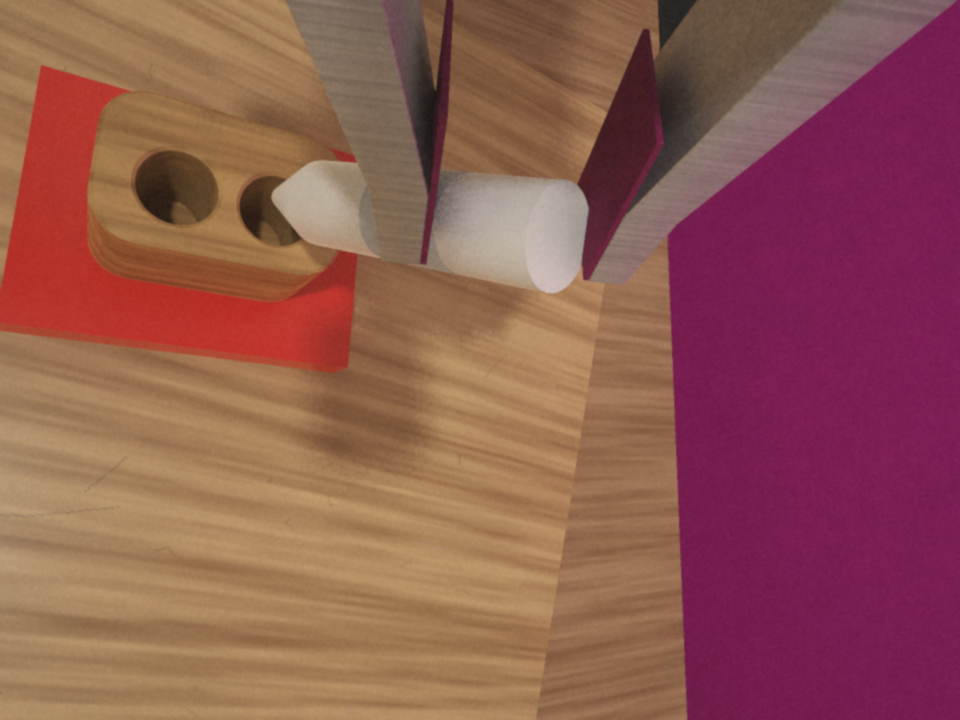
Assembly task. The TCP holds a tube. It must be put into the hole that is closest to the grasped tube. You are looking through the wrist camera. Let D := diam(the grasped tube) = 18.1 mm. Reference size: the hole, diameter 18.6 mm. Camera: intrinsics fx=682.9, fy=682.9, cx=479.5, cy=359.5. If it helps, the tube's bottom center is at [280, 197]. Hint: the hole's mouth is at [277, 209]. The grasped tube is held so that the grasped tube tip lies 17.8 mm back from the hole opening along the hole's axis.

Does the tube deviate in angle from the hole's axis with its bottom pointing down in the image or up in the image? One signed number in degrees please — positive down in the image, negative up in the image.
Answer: -18
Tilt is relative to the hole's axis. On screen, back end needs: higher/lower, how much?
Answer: Higher, 18°
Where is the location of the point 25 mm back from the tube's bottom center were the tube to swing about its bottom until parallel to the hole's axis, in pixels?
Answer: [310, 156]
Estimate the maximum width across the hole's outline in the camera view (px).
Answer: 77
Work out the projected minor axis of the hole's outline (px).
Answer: 66
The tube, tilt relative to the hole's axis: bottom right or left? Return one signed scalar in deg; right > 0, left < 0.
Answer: -22
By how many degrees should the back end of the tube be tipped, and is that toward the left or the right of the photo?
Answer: 22°, toward the left.
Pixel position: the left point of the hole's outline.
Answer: [240, 203]
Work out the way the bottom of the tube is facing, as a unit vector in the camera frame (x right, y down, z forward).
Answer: [-0.76, -0.23, 0.61]
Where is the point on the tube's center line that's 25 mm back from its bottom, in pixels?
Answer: [348, 207]
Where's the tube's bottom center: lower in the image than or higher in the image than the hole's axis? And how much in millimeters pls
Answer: 3.5 mm lower
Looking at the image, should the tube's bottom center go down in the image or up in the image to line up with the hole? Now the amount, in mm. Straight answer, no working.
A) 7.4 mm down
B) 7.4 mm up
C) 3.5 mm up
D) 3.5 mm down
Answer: C
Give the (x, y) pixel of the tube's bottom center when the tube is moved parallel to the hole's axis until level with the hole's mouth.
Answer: [263, 220]
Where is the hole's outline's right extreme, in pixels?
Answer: [313, 216]
